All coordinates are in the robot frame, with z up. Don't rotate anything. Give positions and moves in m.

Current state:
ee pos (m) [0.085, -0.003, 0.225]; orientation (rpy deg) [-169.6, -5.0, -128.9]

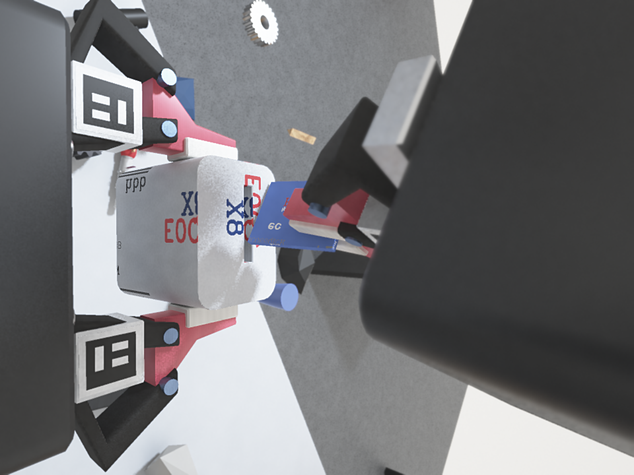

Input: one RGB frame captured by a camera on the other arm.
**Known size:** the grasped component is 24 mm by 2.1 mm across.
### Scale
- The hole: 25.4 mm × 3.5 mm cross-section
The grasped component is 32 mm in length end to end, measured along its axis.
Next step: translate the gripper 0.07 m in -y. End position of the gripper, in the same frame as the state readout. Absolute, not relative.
[0.085, -0.073, 0.225]
